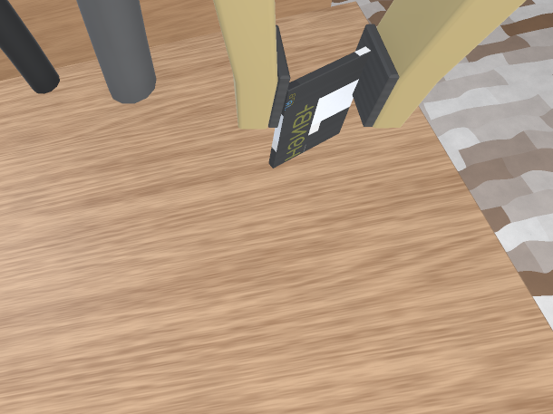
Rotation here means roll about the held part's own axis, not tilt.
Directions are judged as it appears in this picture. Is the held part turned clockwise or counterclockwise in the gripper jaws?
Counterclockwise
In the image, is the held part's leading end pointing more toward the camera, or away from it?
Away
